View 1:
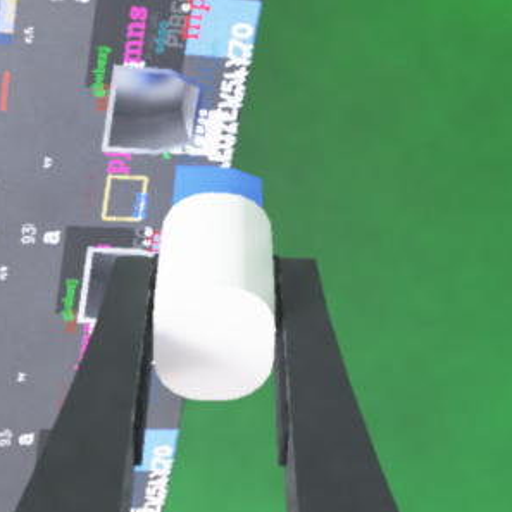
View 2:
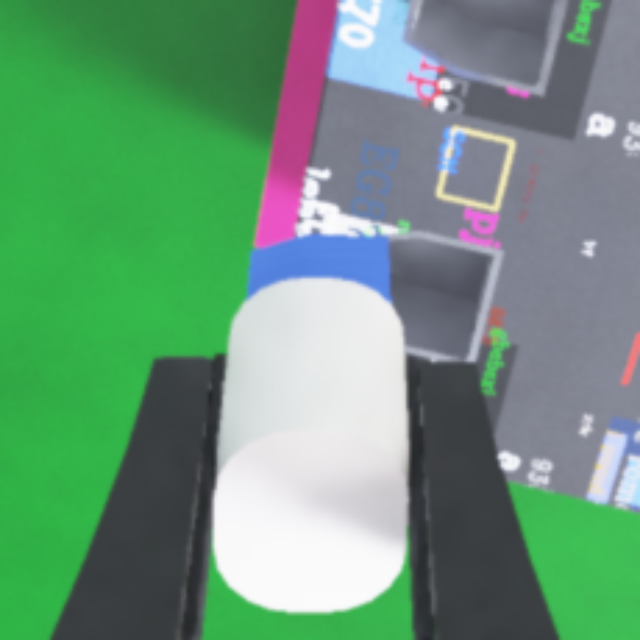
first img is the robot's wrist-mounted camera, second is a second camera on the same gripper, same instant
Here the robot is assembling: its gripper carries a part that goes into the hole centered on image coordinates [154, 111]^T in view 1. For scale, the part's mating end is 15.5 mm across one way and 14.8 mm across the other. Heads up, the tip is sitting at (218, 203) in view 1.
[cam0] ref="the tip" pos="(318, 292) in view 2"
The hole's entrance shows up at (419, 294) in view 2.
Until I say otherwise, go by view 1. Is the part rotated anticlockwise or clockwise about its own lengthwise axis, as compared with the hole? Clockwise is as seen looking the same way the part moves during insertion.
anticlockwise

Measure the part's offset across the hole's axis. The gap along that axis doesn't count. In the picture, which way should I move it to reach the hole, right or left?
left

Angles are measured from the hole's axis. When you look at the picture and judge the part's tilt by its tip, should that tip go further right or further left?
The tip should go further left.

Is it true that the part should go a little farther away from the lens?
No
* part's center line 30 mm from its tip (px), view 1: (214, 314)
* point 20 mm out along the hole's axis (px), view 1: (166, 167)
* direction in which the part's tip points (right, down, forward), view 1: [-0.05, -0.42, 0.91]
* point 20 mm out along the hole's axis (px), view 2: (395, 397)
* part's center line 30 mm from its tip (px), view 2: (312, 473)
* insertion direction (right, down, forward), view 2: [0.12, -0.42, 0.90]
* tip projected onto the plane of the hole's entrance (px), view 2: (344, 213)
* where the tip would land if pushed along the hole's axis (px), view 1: (204, 156)

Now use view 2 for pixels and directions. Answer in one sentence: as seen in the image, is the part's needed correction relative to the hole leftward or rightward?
Its needed correction is rightward.

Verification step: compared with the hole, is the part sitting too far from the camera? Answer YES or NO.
NO
